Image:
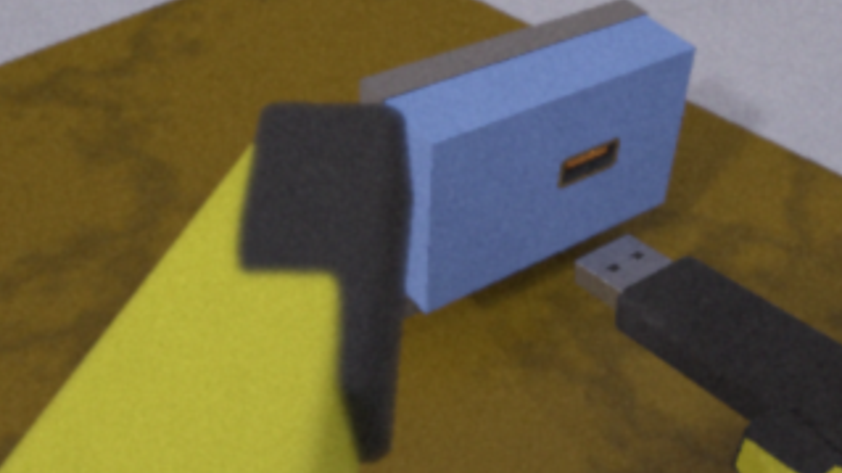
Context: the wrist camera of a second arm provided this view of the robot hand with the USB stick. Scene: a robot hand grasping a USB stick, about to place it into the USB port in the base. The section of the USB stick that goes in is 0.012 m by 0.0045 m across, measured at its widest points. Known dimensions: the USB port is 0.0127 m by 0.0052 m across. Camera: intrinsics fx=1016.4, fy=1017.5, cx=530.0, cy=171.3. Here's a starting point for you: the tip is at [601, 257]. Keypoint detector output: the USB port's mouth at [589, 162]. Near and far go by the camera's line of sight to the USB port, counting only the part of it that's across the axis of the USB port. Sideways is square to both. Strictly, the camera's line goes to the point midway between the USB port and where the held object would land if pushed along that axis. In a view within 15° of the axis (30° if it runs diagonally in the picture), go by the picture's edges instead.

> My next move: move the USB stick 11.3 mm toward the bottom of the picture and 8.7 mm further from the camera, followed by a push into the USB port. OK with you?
No. That move goes the wrong way. Swing the USB stick's tail end 7° toward the bottom of the picture and 6° further from the camera, pivoting on its tip. Shift the USB stick 11.3 mm toward the top of the picture and 8.7 mm further from the camera. Then push it straight in.
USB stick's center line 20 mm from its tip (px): [690, 314]
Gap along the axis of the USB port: 19.9 mm
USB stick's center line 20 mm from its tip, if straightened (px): [686, 332]
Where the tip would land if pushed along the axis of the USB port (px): [527, 192]
